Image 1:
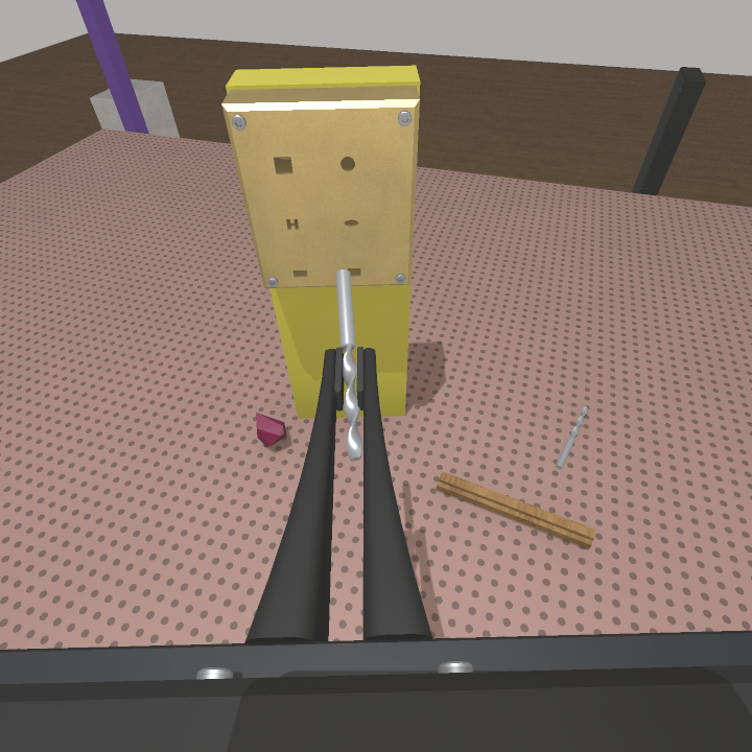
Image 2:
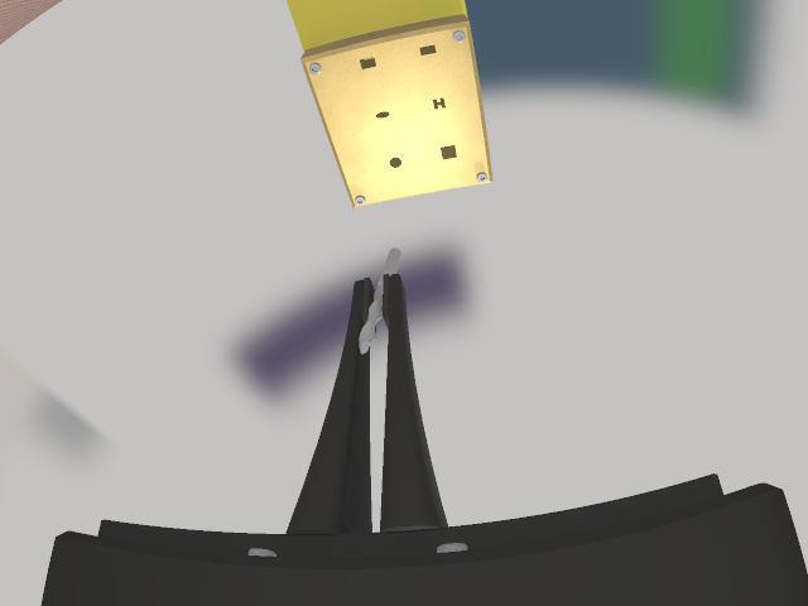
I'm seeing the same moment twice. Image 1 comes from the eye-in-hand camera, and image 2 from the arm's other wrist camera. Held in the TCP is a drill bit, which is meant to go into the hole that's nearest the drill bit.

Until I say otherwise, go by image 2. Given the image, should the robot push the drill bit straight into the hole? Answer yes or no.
No. Swing the drill bit's tail end 7° right and 17° away from the camera, pivoting on its leading end. Move the drill bit 0.5 mm right and 2.8 mm away from the camera. Then push it straight in.
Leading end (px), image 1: (343, 272)
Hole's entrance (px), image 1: (347, 164)
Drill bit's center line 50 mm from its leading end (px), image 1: (353, 432)
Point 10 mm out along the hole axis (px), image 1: (347, 175)
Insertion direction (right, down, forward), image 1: [-0.02, -0.73, 0.68]
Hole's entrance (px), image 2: (395, 162)
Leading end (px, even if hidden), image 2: (395, 253)
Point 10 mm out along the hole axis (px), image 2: (395, 173)
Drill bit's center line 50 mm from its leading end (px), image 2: (369, 331)
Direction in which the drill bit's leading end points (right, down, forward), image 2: [0.11, -0.49, 0.86]
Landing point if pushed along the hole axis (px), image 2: (394, 157)
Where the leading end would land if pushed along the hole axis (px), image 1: (348, 171)
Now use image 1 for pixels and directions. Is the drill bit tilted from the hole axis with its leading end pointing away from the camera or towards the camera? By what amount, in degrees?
Towards, 18°
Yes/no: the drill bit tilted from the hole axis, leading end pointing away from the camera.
No
